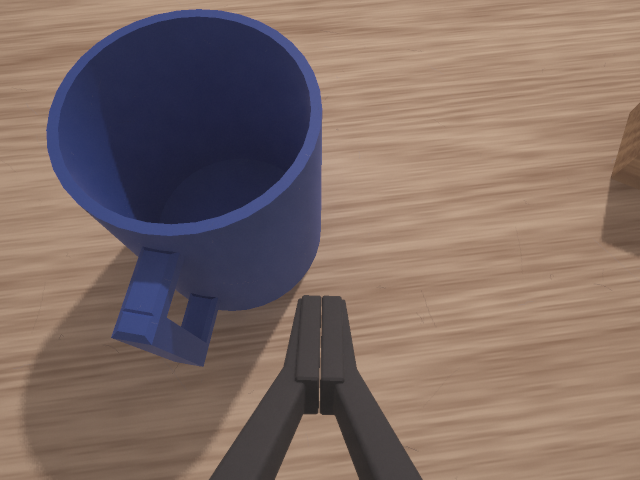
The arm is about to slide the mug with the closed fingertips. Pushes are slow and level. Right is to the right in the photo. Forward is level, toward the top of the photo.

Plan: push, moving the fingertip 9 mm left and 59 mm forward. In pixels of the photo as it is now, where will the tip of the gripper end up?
(295, 139)

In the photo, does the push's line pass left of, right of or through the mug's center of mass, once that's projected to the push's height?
Right of it

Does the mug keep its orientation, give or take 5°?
No
